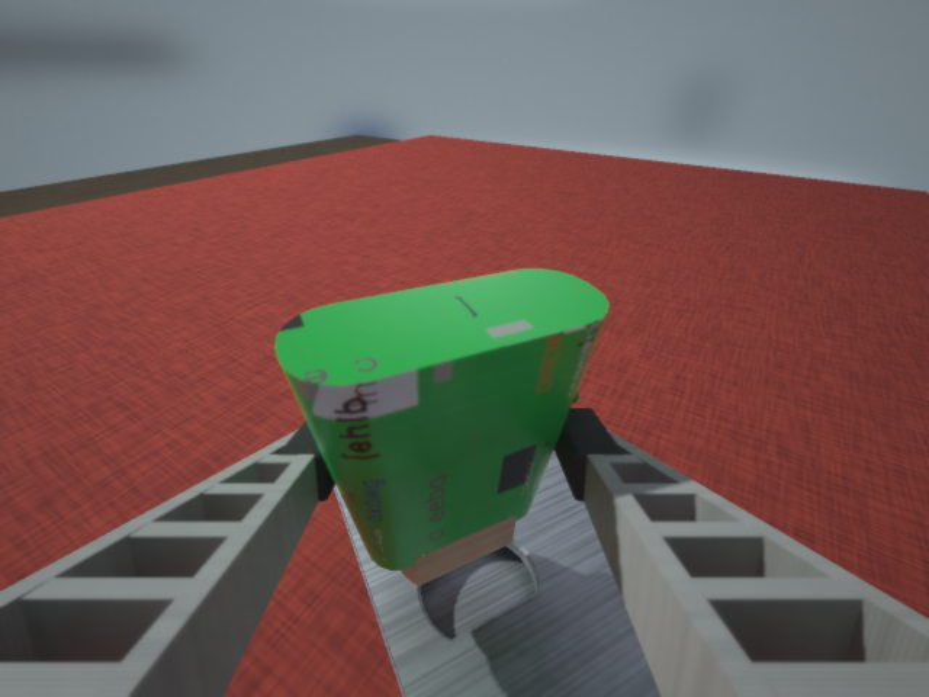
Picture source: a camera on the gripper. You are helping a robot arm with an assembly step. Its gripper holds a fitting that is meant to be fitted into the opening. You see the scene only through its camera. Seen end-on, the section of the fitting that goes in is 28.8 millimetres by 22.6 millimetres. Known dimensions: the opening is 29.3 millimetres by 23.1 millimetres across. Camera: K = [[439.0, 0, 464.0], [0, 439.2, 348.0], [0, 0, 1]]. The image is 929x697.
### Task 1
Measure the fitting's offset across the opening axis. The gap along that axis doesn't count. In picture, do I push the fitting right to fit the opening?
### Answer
Yes
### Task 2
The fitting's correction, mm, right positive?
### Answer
7.0 mm
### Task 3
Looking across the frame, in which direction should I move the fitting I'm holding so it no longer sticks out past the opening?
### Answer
To the right.
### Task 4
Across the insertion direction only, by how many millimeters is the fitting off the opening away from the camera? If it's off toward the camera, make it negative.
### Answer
+2.2 mm
